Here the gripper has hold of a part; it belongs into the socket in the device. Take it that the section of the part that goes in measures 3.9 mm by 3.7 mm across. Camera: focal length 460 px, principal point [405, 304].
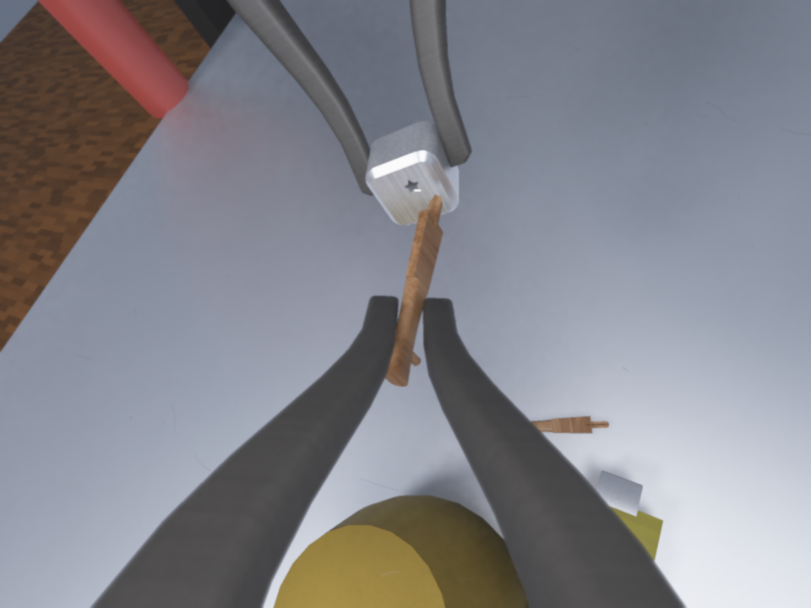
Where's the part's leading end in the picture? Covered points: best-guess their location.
[437, 197]
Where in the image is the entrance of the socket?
[412, 186]
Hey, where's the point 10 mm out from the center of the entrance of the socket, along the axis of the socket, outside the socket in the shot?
[410, 210]
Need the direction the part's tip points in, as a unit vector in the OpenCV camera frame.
[0.20, -0.84, 0.51]
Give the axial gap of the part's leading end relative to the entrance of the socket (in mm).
3.9
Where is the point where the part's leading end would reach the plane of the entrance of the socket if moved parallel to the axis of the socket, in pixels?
[437, 188]
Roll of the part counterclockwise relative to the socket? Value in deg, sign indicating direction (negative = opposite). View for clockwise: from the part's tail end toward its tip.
0
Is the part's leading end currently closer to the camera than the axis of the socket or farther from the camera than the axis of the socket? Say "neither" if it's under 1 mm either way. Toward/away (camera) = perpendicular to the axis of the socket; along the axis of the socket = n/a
neither
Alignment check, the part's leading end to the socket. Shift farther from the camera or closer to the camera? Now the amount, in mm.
0.1 mm closer
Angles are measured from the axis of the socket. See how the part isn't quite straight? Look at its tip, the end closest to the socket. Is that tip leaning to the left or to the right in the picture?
Right
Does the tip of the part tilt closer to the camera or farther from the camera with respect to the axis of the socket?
closer
